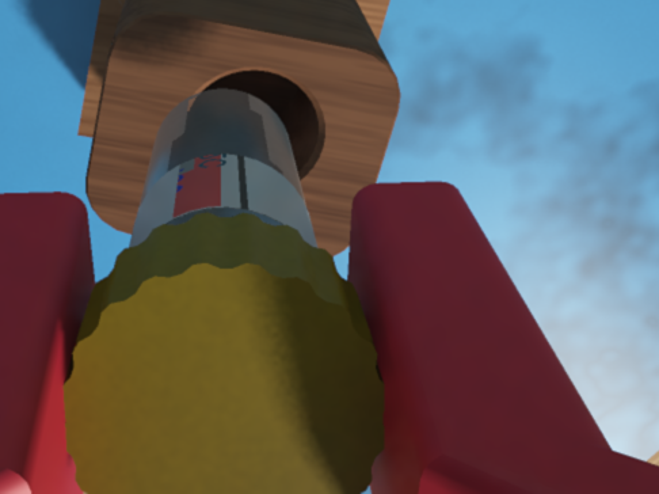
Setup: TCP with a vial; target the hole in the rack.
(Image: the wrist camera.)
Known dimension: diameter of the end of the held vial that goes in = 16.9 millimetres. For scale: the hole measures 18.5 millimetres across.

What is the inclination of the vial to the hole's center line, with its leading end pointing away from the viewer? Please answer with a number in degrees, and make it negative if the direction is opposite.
+10
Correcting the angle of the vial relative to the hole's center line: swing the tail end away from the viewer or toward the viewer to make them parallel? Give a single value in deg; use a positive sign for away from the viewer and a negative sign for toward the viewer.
+10
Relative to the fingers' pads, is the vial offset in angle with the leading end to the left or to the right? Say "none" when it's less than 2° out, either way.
none
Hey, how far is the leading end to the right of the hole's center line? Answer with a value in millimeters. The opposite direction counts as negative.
-4.1
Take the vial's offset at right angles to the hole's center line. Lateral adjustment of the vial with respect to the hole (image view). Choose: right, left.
Right
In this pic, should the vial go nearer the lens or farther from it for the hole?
Farther
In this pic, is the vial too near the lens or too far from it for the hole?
Too near
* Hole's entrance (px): (252, 134)
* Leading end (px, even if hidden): (222, 152)
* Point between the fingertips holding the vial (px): (221, 283)
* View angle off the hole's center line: 29°
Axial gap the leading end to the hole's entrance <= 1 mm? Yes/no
No
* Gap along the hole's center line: 10.0 mm
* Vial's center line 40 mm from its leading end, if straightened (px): (229, 434)
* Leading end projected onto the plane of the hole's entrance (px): (221, 114)
